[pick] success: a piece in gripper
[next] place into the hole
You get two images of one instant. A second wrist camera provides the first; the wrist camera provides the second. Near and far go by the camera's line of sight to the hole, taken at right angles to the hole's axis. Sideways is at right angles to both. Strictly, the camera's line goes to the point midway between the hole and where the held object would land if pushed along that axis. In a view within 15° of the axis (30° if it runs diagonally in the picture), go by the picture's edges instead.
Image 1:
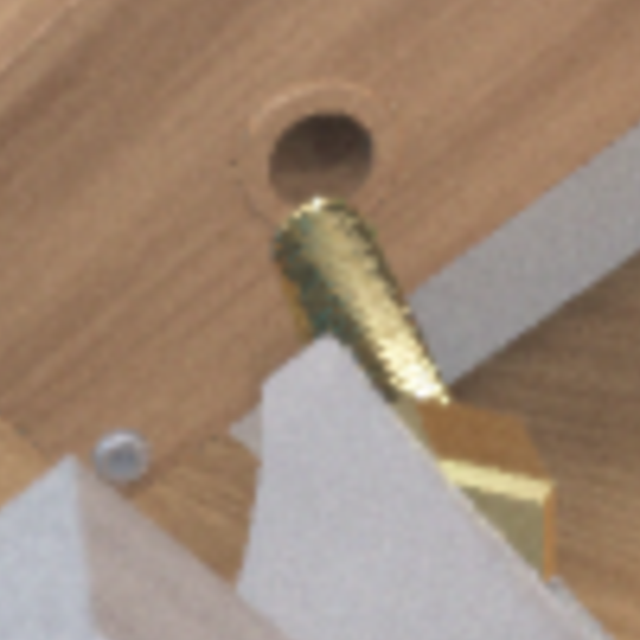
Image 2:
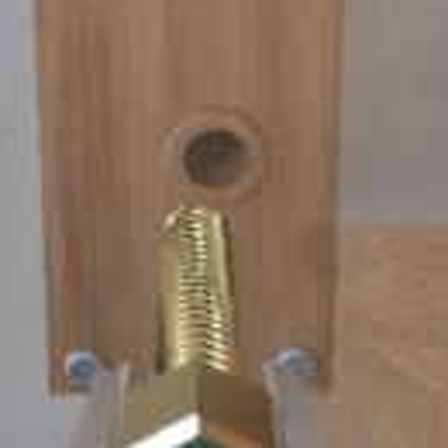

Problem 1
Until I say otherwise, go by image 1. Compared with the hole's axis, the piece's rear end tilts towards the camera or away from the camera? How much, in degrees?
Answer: 0°

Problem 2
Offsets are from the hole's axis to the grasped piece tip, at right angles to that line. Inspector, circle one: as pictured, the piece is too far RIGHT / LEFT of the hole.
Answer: Left

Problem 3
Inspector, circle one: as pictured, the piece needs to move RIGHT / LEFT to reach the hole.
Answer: Right

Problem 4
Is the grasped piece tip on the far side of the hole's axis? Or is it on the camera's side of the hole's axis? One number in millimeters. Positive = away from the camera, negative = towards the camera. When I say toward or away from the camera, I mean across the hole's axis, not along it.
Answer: -2.0

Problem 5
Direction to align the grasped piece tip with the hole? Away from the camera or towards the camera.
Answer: away

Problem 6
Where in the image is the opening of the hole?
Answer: [321, 162]

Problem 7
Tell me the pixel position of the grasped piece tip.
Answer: [321, 243]

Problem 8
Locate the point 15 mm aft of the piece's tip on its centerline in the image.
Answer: [364, 351]

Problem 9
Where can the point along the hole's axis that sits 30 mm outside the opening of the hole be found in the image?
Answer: [409, 360]

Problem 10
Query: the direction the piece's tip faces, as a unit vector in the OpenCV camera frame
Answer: [-0.03, -0.63, 0.78]

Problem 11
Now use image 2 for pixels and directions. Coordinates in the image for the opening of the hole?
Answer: [215, 159]

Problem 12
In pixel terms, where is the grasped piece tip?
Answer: [197, 231]

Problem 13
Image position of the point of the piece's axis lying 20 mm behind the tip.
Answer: [197, 347]

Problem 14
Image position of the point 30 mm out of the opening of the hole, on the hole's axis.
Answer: [223, 298]

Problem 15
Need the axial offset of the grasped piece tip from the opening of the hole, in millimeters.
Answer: 14.8

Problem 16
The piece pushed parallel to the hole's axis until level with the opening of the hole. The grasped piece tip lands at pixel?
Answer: [197, 171]

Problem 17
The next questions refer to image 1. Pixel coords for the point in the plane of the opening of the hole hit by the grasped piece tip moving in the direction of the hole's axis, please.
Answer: [286, 155]

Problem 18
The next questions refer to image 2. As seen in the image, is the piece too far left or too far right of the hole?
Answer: Too far left

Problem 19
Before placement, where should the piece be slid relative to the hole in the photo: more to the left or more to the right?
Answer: It should be slid more to the right.

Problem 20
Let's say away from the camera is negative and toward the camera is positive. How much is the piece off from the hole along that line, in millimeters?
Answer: -1.7 mm

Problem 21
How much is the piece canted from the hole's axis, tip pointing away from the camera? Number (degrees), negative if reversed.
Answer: 0
